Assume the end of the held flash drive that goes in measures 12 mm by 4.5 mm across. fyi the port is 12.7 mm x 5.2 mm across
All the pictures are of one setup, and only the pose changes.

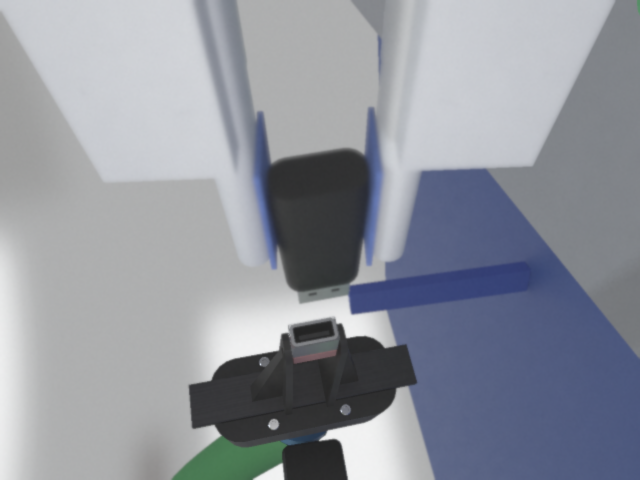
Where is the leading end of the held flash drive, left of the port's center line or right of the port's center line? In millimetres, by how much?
Right, 1.6 mm

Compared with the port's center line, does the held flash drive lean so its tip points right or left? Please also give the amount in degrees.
Right, 2 deg

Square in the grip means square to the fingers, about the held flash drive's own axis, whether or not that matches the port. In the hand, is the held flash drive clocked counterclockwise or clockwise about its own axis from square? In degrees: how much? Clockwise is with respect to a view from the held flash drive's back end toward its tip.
Counterclockwise, 9 deg

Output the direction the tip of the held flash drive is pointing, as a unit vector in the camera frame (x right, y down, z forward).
[0.02, 0.43, 0.90]

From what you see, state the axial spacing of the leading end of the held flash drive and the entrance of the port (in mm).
38.8 mm

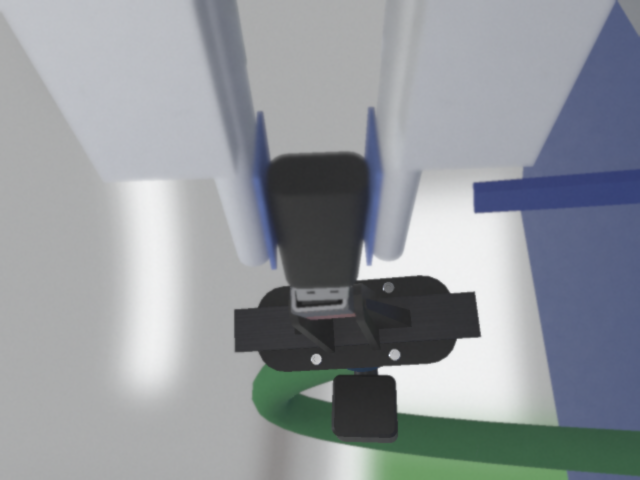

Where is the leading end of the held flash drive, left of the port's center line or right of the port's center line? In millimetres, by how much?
Right, 3.3 mm

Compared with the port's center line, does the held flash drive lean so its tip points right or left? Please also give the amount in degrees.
Left, 10 deg

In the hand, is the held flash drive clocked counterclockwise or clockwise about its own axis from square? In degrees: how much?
0 deg

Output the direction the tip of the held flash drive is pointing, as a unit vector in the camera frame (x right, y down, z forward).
[0.02, 0.43, 0.90]

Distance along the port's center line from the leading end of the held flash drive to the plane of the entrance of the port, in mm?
Can't tell exactly from nearly end-on: probably 5 to 19 mm. A look from the side would settle it.

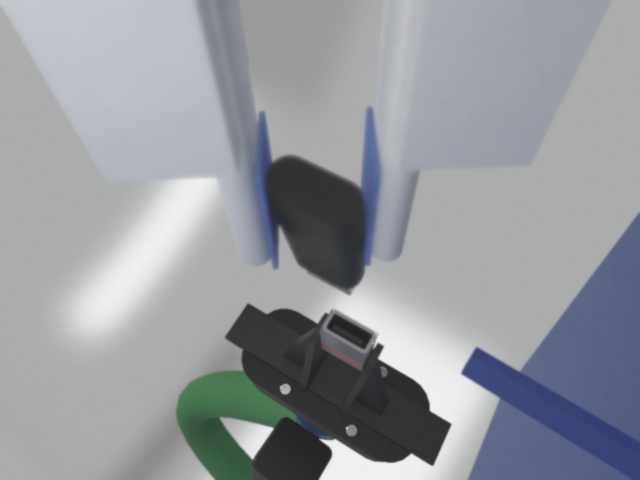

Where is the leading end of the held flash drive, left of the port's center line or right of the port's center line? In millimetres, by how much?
Left, 5.4 mm

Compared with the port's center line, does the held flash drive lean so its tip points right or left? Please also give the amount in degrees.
Right, 3 deg

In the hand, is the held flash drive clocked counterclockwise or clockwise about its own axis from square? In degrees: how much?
Clockwise, 31 deg

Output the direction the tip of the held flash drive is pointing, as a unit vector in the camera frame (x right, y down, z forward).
[0.08, 0.32, 0.94]

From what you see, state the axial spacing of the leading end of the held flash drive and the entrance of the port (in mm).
26.5 mm

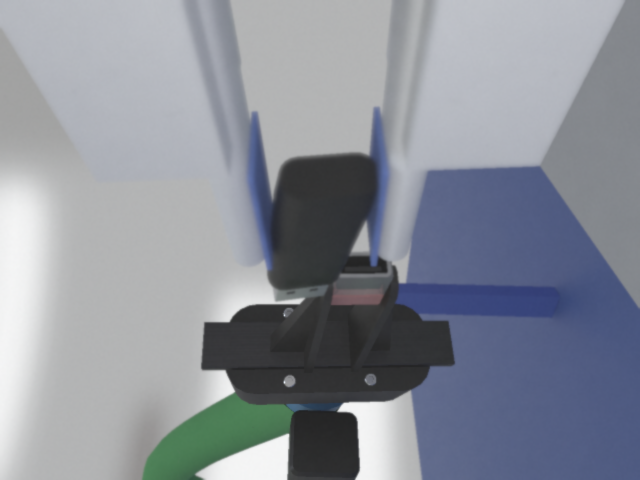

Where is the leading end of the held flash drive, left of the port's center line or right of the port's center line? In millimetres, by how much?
Left, 14.7 mm

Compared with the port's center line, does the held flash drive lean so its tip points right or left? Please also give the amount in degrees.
Left, 5 deg

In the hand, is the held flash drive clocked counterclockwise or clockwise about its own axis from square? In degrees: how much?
Counterclockwise, 9 deg

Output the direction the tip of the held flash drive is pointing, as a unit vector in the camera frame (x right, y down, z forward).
[-0.13, 0.42, 0.90]

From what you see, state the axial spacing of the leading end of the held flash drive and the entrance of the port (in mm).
7.6 mm

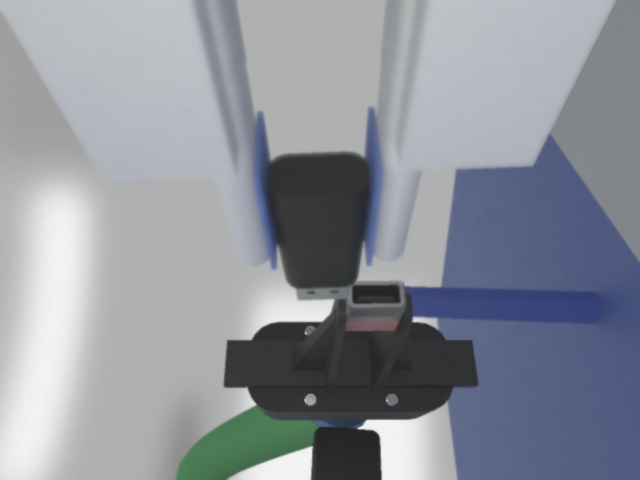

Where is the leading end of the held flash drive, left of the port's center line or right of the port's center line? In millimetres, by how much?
Left, 13.4 mm

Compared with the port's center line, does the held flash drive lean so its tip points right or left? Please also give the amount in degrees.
0 deg

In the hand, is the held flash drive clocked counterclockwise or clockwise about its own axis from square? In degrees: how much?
0 deg

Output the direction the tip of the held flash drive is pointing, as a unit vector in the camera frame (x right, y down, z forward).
[0.02, 0.43, 0.90]

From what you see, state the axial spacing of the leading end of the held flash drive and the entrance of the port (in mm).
11.6 mm

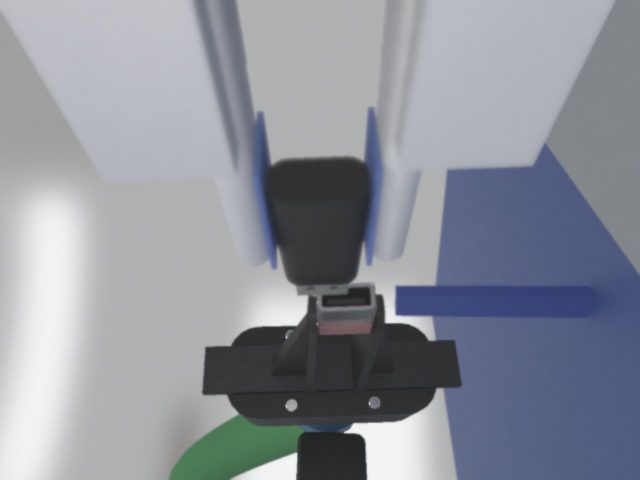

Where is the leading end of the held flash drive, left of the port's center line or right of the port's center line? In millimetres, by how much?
Left, 6.0 mm

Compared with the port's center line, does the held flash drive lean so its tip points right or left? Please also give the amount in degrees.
0 deg

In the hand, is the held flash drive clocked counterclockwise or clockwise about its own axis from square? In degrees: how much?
0 deg

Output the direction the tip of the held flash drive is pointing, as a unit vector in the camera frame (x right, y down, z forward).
[0.01, 0.39, 0.92]

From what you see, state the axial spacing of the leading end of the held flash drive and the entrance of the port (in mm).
8.7 mm

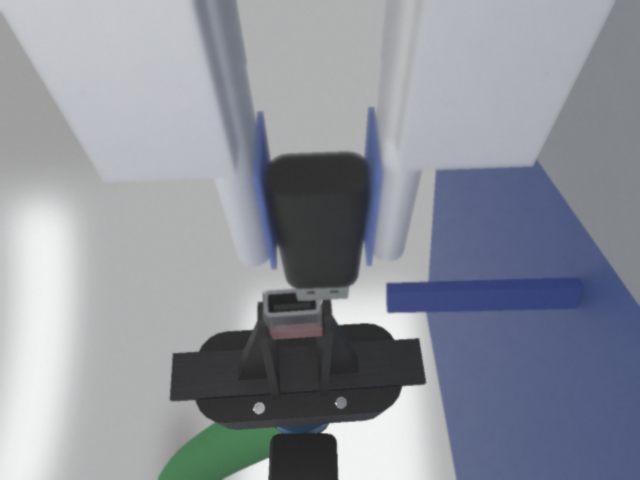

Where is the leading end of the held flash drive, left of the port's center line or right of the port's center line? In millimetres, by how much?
Right, 7.9 mm

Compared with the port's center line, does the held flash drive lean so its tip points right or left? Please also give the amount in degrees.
0 deg

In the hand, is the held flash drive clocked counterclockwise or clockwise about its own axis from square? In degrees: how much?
0 deg

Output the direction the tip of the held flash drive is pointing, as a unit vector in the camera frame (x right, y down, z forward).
[0.02, 0.43, 0.90]

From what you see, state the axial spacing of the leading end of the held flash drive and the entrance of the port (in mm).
11.5 mm

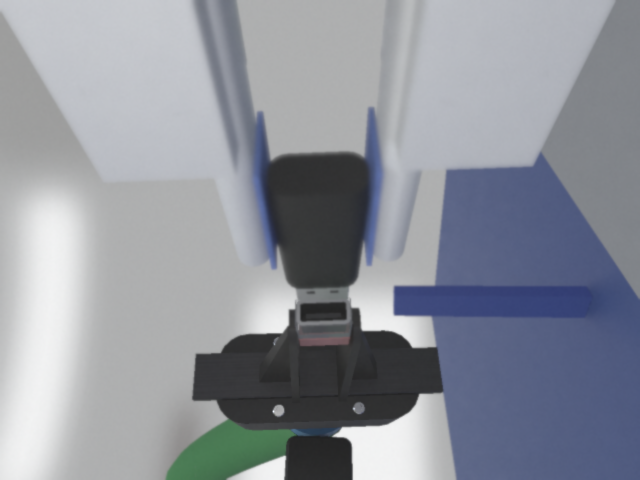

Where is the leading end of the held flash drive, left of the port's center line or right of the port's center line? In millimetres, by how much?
0.0 mm

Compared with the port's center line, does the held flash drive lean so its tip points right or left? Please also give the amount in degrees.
0 deg

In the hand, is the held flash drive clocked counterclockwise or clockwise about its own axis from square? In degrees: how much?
0 deg

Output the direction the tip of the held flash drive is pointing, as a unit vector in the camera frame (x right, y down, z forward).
[0.02, 0.43, 0.90]

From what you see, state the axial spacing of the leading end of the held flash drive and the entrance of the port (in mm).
16.6 mm
